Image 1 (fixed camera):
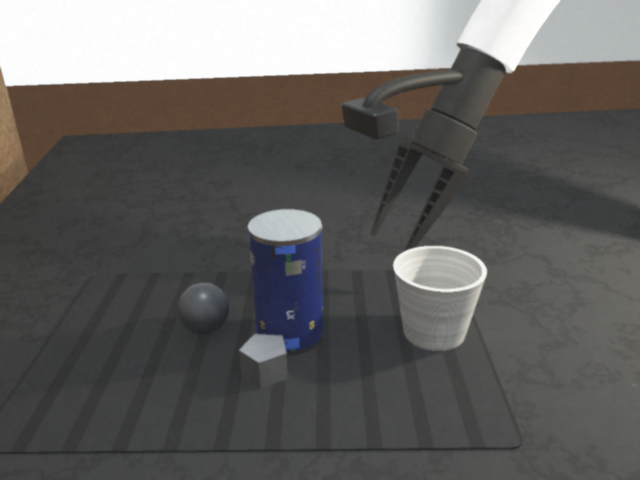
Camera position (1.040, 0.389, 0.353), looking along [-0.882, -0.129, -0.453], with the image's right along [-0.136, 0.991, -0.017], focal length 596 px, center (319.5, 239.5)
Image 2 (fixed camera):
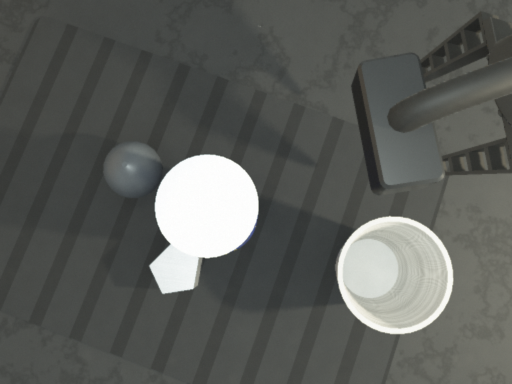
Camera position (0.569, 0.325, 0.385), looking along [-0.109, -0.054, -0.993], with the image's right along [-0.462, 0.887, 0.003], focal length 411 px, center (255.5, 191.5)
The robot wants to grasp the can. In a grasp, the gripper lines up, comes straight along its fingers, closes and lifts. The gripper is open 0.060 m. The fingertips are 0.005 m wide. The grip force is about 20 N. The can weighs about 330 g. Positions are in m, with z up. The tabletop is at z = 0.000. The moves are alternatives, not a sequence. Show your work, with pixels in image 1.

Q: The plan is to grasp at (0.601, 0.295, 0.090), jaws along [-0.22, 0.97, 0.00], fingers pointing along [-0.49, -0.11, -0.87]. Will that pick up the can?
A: Open fingertips: (251, 278) and (320, 274)
Their height above the table: 0.090 m
Way in: clear.
Between the pads: nothing. They close 0.005 m to the side of it.
Answer: No

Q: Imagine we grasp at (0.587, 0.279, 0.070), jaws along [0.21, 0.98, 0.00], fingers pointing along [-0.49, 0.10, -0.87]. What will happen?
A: Open fingertips: (244, 281) and (304, 292)
Their height above the table: 0.070 m
Way in: clear.
The fingers overlap it by 0.019 m from their tips.
They meet a corner or a slope.
That's too steep for friction to hold.
Answer: It slips out as the fingers close.
